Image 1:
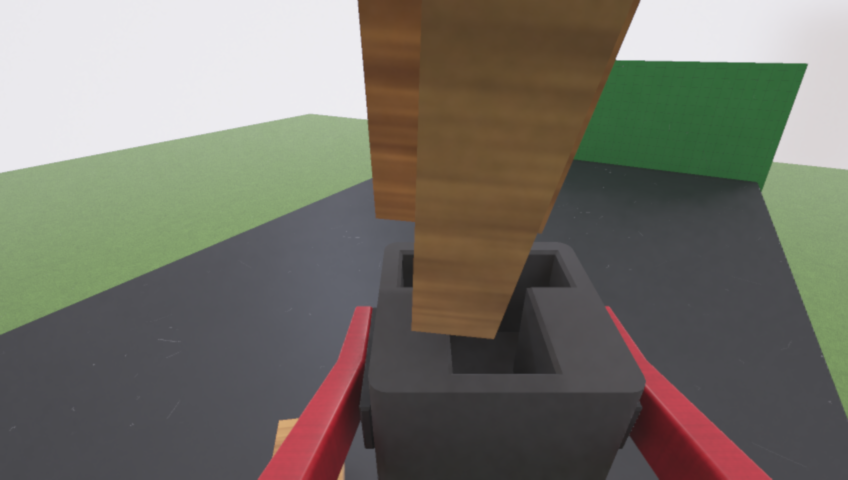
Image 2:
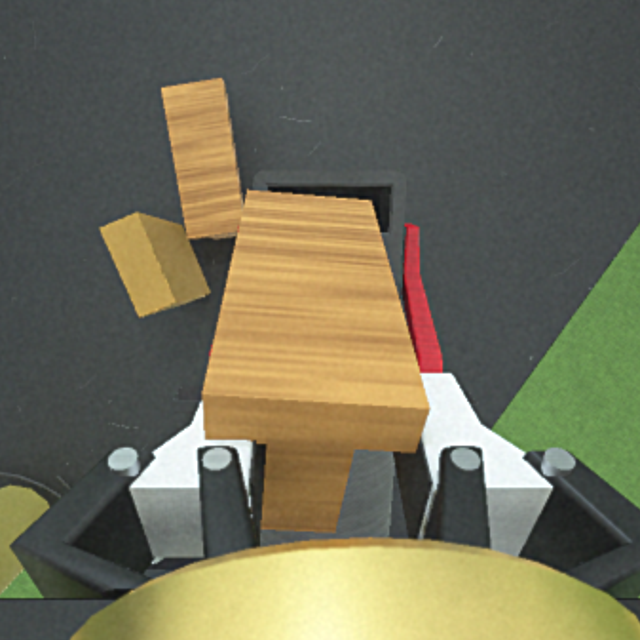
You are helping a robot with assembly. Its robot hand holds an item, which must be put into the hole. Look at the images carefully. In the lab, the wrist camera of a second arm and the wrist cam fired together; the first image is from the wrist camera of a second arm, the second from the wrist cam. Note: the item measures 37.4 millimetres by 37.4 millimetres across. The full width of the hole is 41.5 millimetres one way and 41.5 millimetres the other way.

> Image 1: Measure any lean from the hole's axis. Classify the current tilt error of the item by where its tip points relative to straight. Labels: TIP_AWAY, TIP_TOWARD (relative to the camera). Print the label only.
TIP_AWAY
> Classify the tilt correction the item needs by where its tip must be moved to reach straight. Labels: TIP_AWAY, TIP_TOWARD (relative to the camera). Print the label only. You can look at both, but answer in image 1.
TIP_TOWARD
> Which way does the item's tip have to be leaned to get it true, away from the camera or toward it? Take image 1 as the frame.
Toward
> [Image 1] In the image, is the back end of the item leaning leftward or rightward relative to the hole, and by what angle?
Rightward, 5°
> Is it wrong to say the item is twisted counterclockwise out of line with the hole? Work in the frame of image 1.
Yes
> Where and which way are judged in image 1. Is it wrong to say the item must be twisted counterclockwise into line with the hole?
No
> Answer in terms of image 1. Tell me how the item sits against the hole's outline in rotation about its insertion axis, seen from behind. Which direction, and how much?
Clockwise, 5 degrees
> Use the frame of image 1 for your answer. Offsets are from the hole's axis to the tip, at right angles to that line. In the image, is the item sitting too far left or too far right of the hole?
Left
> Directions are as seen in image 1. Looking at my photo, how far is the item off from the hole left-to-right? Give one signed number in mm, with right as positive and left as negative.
-8.1 mm
